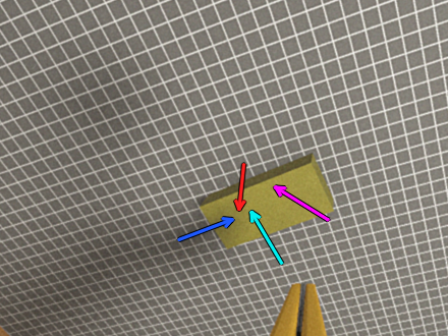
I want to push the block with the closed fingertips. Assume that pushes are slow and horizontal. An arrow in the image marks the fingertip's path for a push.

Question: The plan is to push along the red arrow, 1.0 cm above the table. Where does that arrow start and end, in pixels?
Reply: From [243, 164] to [239, 209]

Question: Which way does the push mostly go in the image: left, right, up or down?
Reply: down

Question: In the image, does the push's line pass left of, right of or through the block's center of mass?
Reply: Left of it

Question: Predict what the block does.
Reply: It slides, and turns counterclockwise by about 30° (seen from above).
